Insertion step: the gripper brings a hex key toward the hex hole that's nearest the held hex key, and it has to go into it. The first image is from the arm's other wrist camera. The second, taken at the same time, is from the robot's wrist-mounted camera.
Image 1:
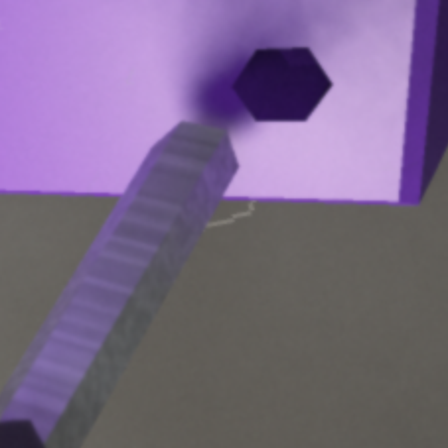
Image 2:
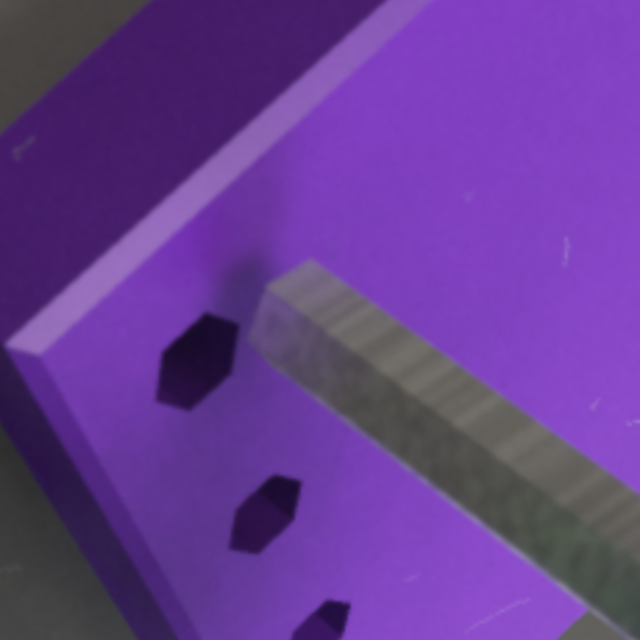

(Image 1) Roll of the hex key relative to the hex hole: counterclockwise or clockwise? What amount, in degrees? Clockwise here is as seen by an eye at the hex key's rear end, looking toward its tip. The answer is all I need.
15° clockwise
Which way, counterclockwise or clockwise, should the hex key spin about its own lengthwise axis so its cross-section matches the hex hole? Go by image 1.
Counterclockwise
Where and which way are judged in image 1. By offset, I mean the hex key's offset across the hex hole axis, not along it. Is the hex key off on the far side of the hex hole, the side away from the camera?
Yes
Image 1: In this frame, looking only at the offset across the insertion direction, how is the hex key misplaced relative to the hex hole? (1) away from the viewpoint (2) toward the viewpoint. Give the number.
1
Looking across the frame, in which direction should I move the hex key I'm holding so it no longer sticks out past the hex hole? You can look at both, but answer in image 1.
To the right.
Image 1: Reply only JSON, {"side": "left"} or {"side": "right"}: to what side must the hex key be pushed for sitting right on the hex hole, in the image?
{"side": "right"}
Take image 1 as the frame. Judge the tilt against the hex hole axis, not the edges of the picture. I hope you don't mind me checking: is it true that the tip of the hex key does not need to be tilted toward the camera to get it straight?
Yes
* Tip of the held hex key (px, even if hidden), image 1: (196, 153)
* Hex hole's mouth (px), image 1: (281, 85)
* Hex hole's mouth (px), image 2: (197, 362)
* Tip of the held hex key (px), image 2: (286, 309)
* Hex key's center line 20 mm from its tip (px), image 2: (477, 451)
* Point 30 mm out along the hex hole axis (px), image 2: (474, 588)
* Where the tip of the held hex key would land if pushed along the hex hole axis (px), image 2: (241, 275)
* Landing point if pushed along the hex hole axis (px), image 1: (215, 124)
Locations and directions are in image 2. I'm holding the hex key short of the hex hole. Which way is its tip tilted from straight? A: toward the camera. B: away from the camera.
B
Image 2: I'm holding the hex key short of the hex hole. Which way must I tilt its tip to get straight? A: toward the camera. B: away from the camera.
A
